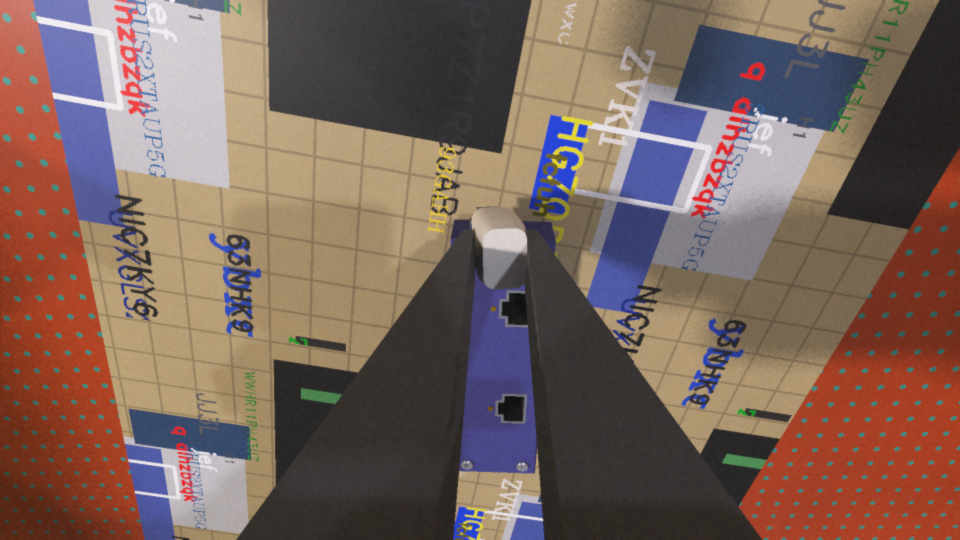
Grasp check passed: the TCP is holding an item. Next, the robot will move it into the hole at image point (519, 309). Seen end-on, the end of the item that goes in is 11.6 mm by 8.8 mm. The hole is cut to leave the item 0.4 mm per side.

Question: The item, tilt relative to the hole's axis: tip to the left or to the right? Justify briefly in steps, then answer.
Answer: Tip at (487, 225)
30 mm back along its center line: (501, 252)
If it were straight, that would be at (484, 271)
The difference has a component of 17.1 px to the right
At about 4.0 px/mm, that's 17.1 / 4.0 = 4.3 mm
Its rear end leans asin(4.3 / 30) = 8° that way, so its tip points to the left
=> Left
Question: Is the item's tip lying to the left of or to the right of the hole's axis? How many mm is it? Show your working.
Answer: Tip at (487, 225), hole at (519, 309)
Gap along the axis ≈ 1.5 mm
Pushed straight in, it lands at (487, 223)
Its miss has a component of 30.7 px to the left
Scale that way ≈ 3.13 px/mm
Offset = 30.7 / 3.13 = 9.8 mm
=> Left, 9.8 mm
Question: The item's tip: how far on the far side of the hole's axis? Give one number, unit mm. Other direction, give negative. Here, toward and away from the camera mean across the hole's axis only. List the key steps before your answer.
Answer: Tip at (487, 225), hole at (519, 309)
Gap along the axis ≈ 1.5 mm
Pushed straight in, it lands at (487, 223)
Its miss has a component of 86.0 px nearer to the camera
Scale that way ≈ 2.78 px/mm
Offset = 86.0 / 2.78 = 30.9 mm
=> -30.9
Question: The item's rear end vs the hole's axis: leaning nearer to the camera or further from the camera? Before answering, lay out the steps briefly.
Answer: Tip at (487, 225)
30 mm back along its center line: (501, 252)
If it were straight, that would be at (484, 271)
The difference has a component of 17.5 px nearer to the camera
At about 3.58 px/mm, that's 17.5 / 3.58 = 4.9 mm
Its rear end leans asin(4.9 / 30) = 9° that way, so its tip points further from the camera
=> Nearer
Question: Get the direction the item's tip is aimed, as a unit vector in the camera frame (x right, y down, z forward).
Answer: [-0.11, -0.31, 0.94]
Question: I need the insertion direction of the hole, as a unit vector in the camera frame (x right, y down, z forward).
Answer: [0.03, -0.47, 0.88]
